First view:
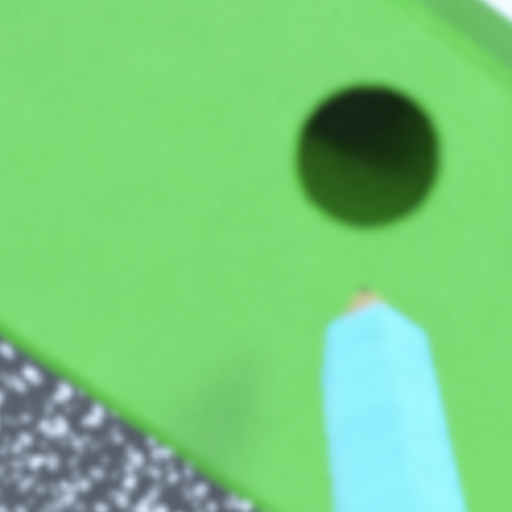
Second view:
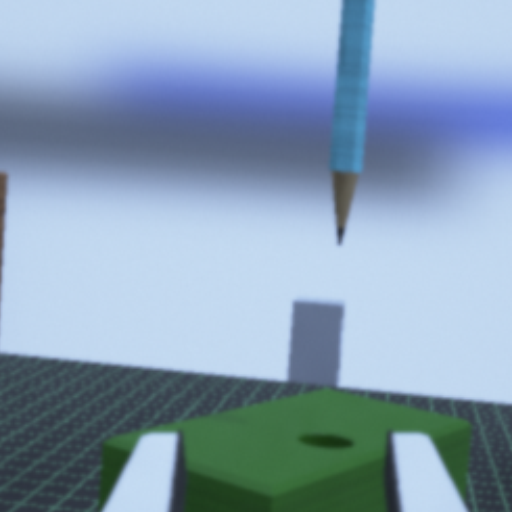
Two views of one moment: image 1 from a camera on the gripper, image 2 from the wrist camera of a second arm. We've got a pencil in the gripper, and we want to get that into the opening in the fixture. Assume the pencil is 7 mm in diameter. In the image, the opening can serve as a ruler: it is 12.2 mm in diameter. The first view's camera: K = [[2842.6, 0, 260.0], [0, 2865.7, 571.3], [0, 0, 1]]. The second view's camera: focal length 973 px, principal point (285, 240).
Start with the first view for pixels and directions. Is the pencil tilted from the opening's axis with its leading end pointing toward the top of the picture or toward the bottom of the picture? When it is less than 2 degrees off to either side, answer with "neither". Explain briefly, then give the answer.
Leading end at (363, 292)
30 mm back along its center line: (384, 422)
If it were straight, that would be at (385, 421)
The difference has a component of 0.9 px toward the bottom of the picture
At about 15.99 px/mm, that's 0.9 / 15.99 = 0.1 mm
Its rear end leans asin(0.1 / 30) = 0° that way
Answer: neither

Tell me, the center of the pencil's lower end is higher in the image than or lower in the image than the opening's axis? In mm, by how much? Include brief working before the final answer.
Leading end at (363, 292), opening at (368, 158)
Gap along the axis ≈ 41.9 mm
Pushed straight in, it lands at (341, 162)
Its miss has a component of 4.4 px toward the bottom of the picture
Scale that way ≈ 11.86 px/mm
Offset = 4.4 / 11.86 = 0.4 mm
Answer: Lower, 0.4 mm
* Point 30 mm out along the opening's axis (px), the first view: (386, 245)
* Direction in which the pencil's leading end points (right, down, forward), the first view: [-0.01, -0.35, 0.94]
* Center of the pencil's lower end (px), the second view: (339, 245)
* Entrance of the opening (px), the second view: (326, 439)
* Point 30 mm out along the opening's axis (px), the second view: (337, 301)
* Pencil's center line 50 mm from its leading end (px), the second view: (357, 11)
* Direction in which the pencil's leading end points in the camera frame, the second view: [-0.07, 1.00, 0.06]
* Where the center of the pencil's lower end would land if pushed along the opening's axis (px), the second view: (324, 437)

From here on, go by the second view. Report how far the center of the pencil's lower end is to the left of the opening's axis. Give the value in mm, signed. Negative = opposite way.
0.5
